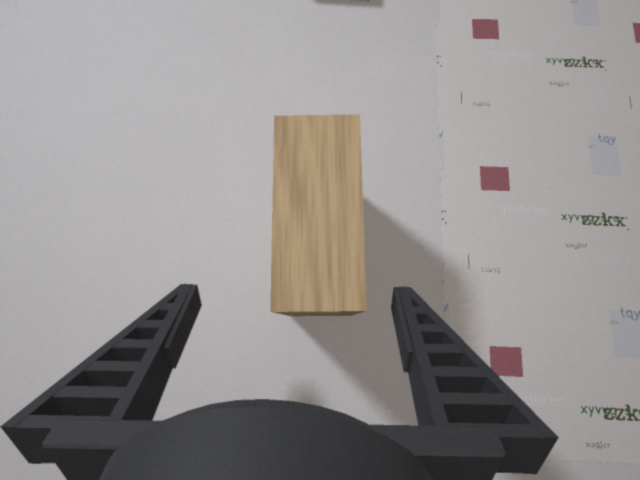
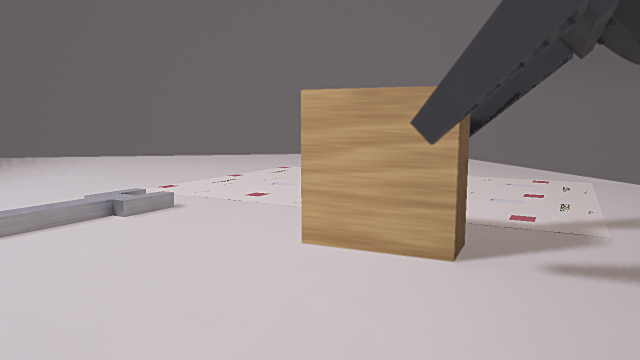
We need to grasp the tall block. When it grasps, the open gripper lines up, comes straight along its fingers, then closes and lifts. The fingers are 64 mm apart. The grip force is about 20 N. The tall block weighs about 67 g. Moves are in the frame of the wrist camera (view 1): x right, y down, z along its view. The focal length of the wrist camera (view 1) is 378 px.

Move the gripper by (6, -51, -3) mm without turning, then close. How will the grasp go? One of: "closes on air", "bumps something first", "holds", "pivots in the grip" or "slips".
holds

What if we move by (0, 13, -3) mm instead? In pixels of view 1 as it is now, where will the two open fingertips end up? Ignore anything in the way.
(196, 335) and (393, 338)

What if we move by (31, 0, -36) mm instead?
(283, 316) and (553, 320)
